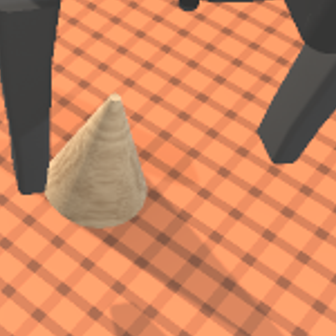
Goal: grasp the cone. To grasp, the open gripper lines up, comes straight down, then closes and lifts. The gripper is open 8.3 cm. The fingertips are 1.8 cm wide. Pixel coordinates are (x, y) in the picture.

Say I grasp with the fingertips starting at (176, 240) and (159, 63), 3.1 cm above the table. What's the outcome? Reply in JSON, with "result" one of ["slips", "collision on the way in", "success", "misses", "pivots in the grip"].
{"result": "misses"}
